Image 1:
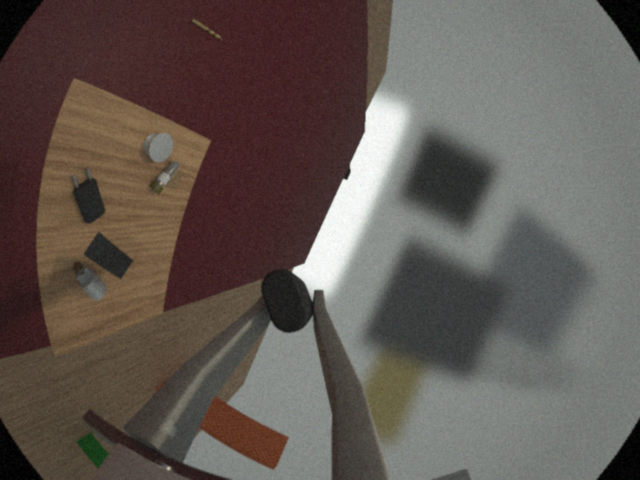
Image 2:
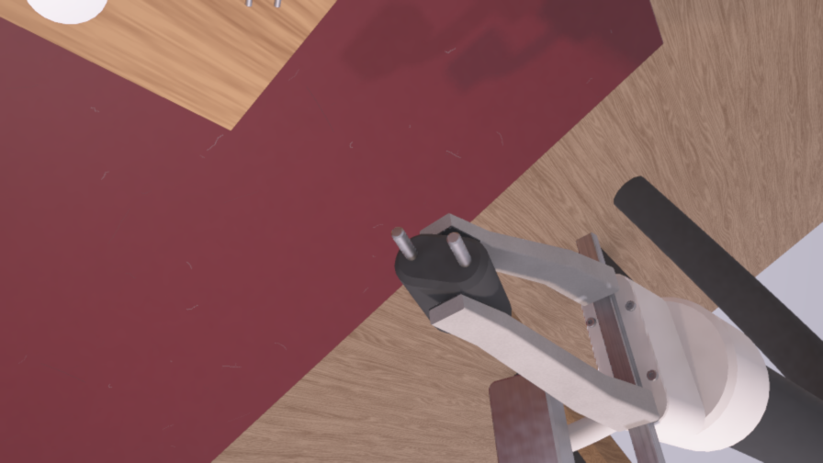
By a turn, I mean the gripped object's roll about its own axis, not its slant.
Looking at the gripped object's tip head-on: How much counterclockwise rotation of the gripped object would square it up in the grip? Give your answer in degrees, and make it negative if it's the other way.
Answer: 22

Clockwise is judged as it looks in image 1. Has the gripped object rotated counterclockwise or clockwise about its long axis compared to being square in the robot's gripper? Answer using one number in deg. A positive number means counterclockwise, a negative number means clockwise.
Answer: 22

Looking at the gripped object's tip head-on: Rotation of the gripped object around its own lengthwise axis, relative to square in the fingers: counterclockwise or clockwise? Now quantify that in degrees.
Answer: clockwise, 22 deg
